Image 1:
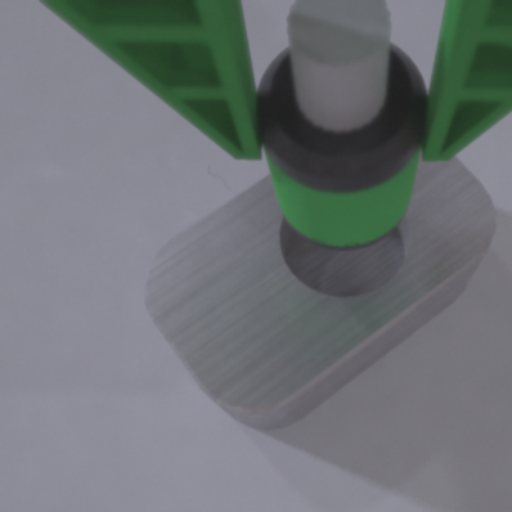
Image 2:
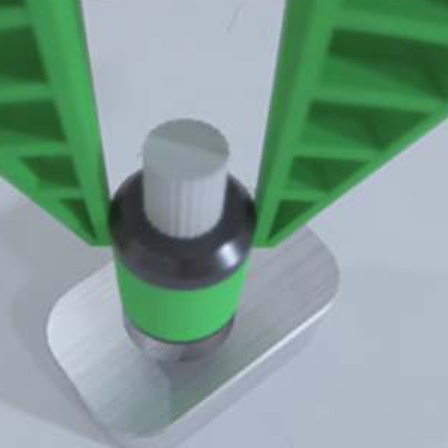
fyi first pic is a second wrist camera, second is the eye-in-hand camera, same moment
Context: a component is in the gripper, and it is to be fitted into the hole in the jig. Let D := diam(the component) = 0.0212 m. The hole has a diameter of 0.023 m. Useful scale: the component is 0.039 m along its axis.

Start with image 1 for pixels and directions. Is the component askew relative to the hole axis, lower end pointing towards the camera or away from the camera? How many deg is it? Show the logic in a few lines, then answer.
If it were straight, the component would be seen about 28° from end-on
It's seen about 26° from end-on
Its back end leans 28 - 26 = 2° towards the camera, so its lower end points away from the camera
Answer: 2 deg away
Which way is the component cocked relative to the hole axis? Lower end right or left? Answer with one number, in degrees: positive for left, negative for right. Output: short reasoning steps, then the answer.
Lower end at (344, 193)
30 mm back along its center line: (340, 77)
If it were straight, that would be at (346, 71)
The difference has a component of 5.7 px left
At about 8.67 px/mm, that's 5.7 / 8.67 = 0.7 mm
Its back end leans asin(0.7 / 30) = 1° that way, so its lower end points right
Answer: -1
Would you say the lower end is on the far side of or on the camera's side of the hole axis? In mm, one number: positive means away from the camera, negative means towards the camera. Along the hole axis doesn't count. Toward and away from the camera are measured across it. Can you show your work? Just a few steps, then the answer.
Image 1: lower end at (344, 193), hole at (344, 235)
Image 2: lower end at (179, 295), hole at (178, 308)
Let g be the gap along the axis, d the offset away from image 1's camera, and s the offset to the right in image 1
s ≈ -0.2 mm
In image 1 it looks 6.7 mm out along the axis: 0.41 g + 0.91 d = 6.7
In image 2 it looks 2.5 mm out along the axis: 0.41 g - 0.91 d + 0.02 s = 2.5
Solving: g = 11.2 mm, d = 2.3 mm
Answer: 2.3
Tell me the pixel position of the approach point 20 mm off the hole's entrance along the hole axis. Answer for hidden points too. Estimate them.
(345, 179)
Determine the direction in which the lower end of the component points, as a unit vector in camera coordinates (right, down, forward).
[0.03, 0.27, 0.96]
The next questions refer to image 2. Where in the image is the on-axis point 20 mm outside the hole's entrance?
(178, 260)
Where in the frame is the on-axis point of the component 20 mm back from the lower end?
(181, 234)
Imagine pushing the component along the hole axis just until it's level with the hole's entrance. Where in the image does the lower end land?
(179, 319)
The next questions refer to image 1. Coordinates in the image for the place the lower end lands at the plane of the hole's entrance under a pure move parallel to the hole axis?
(343, 223)
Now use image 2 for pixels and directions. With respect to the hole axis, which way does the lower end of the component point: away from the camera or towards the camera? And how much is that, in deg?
2 deg towards
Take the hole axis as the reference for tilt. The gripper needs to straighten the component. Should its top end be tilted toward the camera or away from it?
toward
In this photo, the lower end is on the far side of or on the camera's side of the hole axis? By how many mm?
2.3 mm to the camera's side
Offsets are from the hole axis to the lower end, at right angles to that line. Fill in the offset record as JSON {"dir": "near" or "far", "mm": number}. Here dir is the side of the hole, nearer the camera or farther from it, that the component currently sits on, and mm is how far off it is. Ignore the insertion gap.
{"dir": "near", "mm": 2.3}
